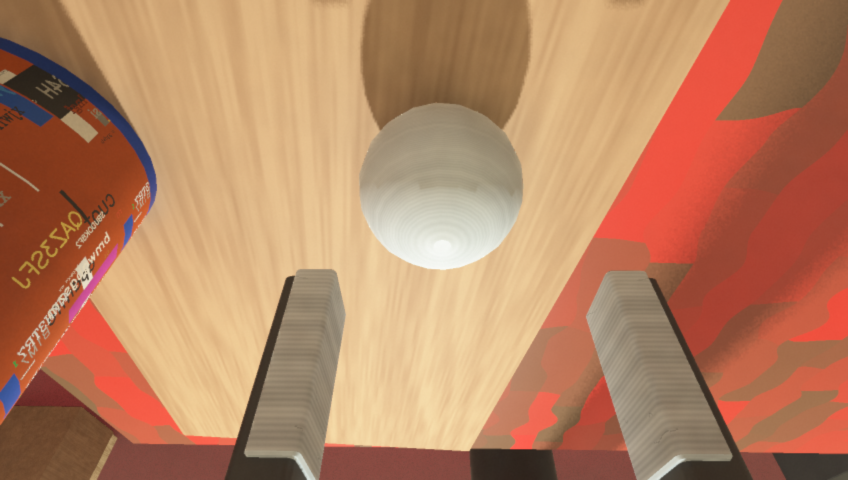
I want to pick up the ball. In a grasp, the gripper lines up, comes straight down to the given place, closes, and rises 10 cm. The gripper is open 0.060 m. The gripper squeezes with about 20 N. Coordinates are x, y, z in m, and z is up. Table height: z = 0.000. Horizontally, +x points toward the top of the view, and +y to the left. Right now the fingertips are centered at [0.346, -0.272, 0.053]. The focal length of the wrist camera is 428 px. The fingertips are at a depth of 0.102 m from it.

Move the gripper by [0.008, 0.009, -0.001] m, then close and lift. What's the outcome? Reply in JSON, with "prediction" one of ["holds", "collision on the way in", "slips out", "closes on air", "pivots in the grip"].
{"prediction": "closes on air"}

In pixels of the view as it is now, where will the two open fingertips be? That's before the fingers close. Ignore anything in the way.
[299, 268] and [564, 269]

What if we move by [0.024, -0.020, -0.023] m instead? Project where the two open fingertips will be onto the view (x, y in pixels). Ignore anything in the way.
[424, 154] and [678, 155]

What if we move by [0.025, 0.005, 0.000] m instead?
[299, 213] and [606, 214]

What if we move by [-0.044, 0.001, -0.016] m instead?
[363, 335] and [541, 336]

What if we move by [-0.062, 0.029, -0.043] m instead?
[306, 303] and [451, 304]

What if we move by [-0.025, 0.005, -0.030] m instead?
[348, 267] and [531, 268]

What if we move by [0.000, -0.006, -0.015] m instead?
[372, 248] and [601, 249]

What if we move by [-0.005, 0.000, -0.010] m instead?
[349, 277] and [578, 278]

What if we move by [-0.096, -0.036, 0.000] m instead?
[466, 443] and [618, 445]
